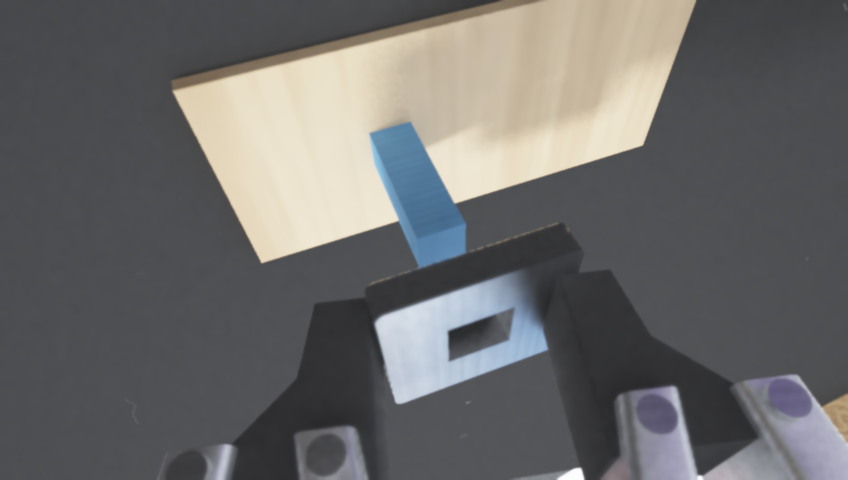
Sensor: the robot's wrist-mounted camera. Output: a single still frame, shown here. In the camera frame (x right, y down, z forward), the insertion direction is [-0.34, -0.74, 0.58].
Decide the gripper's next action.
It's lined up and straight, so guide it straight on.
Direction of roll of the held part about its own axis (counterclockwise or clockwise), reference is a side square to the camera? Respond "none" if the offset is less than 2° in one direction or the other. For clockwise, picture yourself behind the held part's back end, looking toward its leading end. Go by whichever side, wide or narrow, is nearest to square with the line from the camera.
clockwise
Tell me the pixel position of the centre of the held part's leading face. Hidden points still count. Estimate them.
(466, 306)
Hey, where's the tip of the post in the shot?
(442, 247)
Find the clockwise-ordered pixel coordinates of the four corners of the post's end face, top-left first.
(416, 239), (465, 223), (465, 254), (420, 269)
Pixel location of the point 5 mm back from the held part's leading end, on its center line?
(479, 333)
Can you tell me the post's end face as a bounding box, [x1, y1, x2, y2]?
[416, 223, 465, 269]
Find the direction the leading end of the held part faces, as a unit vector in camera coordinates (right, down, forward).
[-0.34, -0.74, 0.58]
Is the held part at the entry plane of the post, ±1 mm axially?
no
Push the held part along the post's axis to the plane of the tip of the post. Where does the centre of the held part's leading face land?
(438, 247)
